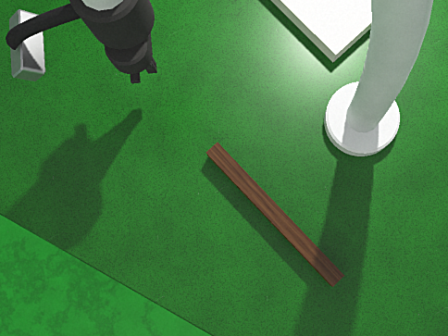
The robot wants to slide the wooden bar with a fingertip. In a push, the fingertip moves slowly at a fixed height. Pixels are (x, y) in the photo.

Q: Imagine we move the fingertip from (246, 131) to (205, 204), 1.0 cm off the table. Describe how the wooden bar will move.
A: It slides, and turns counterclockwise by about 30° (seen from above).
